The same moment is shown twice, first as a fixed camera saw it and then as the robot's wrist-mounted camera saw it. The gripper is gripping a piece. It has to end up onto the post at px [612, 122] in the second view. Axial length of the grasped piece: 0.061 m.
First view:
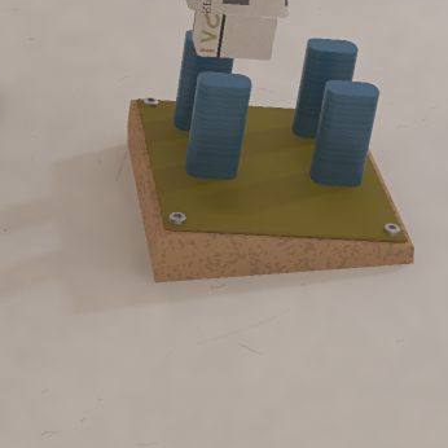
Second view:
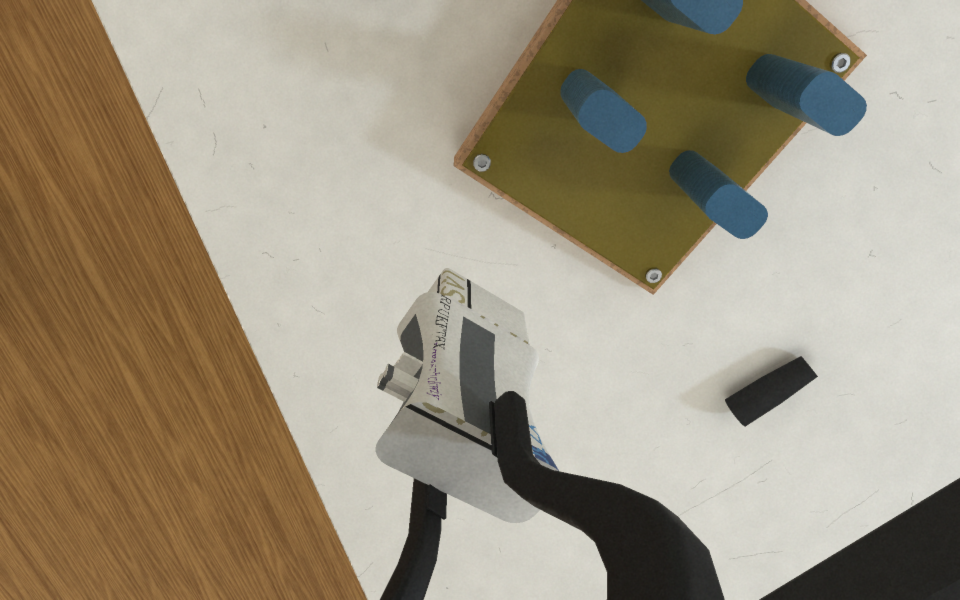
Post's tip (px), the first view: (225, 79)
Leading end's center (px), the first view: (230, 47)
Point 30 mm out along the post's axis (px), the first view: (235, 11)
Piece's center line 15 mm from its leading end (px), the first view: (236, 9)
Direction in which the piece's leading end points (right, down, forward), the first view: [-0.12, 0.88, 0.45]
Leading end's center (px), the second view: (468, 314)
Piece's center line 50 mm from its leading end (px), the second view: (470, 428)
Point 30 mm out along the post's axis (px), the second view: (635, 147)
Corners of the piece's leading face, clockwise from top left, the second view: (445, 265), (526, 313), (489, 359), (410, 315)
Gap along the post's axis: 4.18 cm
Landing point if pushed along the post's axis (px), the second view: (468, 254)
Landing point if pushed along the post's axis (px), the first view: (214, 150)

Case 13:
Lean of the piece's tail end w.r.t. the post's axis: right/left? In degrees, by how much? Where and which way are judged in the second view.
0°

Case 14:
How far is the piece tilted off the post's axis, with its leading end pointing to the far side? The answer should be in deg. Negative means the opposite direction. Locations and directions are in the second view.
0

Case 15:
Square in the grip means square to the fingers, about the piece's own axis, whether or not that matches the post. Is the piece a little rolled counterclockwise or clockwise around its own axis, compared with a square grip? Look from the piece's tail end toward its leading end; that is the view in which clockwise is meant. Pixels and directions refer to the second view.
Counterclockwise

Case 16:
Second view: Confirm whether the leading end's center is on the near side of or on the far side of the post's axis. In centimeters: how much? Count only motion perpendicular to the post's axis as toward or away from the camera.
Far side, 2.71 cm

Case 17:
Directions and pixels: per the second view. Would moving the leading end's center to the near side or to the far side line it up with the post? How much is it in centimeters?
Near side, 2.71 cm

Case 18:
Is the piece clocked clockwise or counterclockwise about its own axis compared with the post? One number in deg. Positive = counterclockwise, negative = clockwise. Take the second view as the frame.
0
